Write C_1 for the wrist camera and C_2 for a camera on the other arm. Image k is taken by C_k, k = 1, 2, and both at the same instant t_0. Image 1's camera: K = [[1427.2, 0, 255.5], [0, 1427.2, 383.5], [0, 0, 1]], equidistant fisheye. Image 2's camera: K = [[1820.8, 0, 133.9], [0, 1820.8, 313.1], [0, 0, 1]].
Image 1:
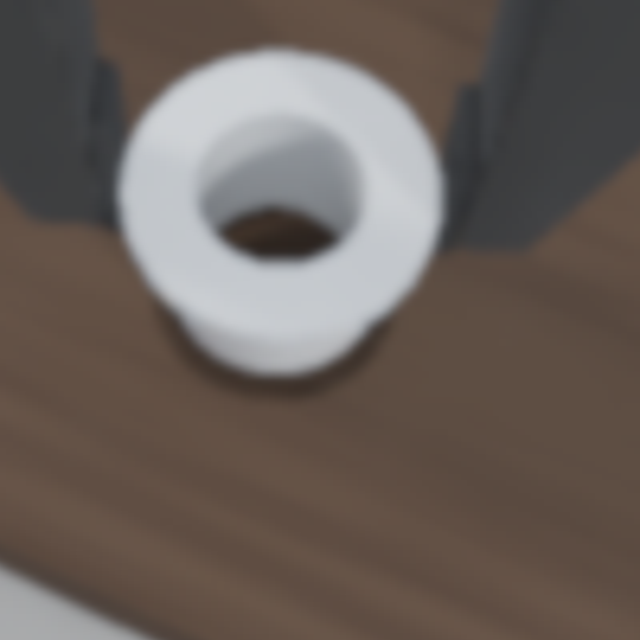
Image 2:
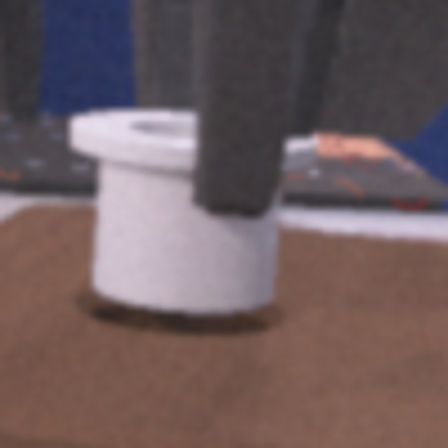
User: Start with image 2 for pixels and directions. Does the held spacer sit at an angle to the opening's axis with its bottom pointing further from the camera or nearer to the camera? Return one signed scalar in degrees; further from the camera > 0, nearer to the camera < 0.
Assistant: 0.0
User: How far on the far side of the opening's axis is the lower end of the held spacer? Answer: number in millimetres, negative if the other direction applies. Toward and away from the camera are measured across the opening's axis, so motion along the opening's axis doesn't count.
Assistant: 0
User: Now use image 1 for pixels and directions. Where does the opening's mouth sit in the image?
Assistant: (274, 284)
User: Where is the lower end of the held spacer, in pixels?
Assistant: (275, 274)
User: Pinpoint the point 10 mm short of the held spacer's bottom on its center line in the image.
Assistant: (278, 225)
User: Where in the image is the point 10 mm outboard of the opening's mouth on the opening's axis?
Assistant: (277, 237)
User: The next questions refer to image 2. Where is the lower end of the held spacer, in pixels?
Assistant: (183, 289)
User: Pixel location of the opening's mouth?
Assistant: (180, 308)
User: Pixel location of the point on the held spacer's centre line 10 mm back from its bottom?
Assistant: (190, 194)
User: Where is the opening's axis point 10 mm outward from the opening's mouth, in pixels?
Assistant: (187, 214)
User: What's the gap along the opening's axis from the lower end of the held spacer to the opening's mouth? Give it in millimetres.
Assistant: 2 mm
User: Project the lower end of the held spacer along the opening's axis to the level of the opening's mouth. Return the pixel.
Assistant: (181, 308)
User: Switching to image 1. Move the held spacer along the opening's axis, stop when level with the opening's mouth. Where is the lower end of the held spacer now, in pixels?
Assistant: (274, 283)
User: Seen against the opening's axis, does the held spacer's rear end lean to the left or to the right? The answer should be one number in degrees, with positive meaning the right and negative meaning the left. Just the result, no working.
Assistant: 0.1
